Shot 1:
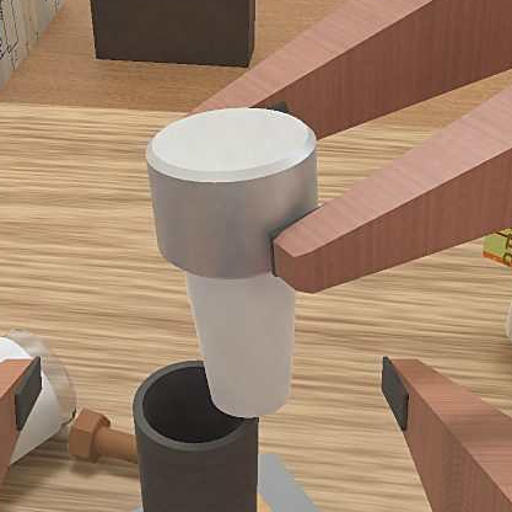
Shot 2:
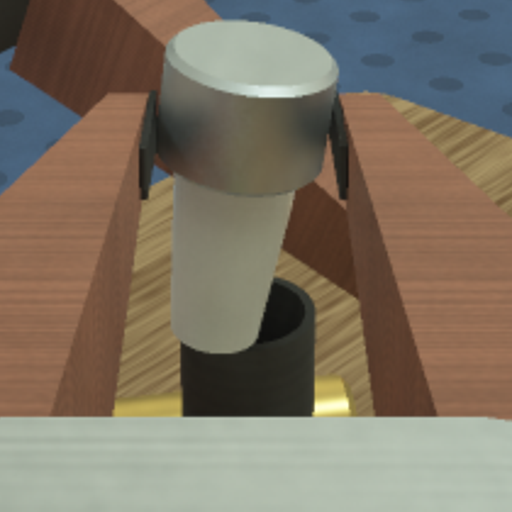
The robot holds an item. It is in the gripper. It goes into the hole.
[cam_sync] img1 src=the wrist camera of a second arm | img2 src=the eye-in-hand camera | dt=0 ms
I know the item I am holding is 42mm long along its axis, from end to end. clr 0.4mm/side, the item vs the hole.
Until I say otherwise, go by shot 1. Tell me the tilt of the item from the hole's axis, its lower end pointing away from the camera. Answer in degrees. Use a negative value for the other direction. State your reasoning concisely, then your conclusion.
If it were straight, the item would be seen about 45° from end-on
It's seen about 52° from end-on
Its tail end leans 52 - 45 = 7° away from the camera, so its lower end points toward the camera
Answer: -7

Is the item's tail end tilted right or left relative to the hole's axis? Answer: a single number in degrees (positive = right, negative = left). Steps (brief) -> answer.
Lower end at x=250, y=391
30 mm back along its center line: x=236, y=221
If it were straight, that would be at x=252, y=233
The difference has a component of 15.3 px left
At about 7.3 px/mm, that's 15.3 / 7.3 = 2.1 mm
Its tail end leans asin(2.1 / 30) = 4° that way, so its lower end points right
Answer: -4

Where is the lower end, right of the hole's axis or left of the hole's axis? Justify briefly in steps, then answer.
Lower end at x=250, y=391, hole at x=195, y=403
Gap along the axis ≈ 2.1 mm
Pushed straight in, it lands at x=250, y=401
Its miss has a component of 54.9 px right
Scale that way ≈ 6.35 px/mm
Offset = 54.9 / 6.35 = 8.6 mm
Answer: right
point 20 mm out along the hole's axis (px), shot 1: x=191, y=304
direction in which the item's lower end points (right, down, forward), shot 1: [0.09, 0.83, 0.55]
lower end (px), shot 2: x=214, y=326
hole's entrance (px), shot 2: x=247, y=310
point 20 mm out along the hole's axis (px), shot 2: x=246, y=189
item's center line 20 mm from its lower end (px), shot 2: x=231, y=203
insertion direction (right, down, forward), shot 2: [0.00, 0.93, 0.38]
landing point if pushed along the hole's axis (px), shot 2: x=214, y=339

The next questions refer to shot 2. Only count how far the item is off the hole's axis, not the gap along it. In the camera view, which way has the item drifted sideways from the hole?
To the left

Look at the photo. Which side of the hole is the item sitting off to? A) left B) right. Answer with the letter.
A
